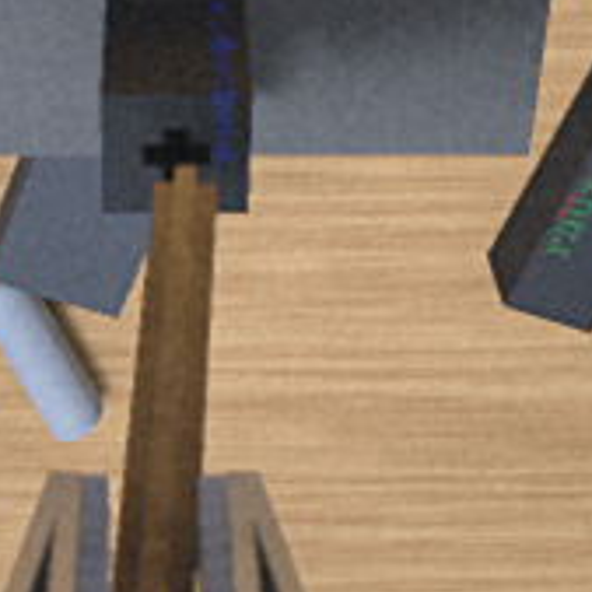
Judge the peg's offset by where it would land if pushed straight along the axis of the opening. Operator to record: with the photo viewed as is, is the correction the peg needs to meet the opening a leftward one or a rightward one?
Leftward

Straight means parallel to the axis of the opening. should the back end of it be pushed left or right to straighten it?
right

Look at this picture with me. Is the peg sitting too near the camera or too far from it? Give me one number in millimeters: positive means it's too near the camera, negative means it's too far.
+2 mm
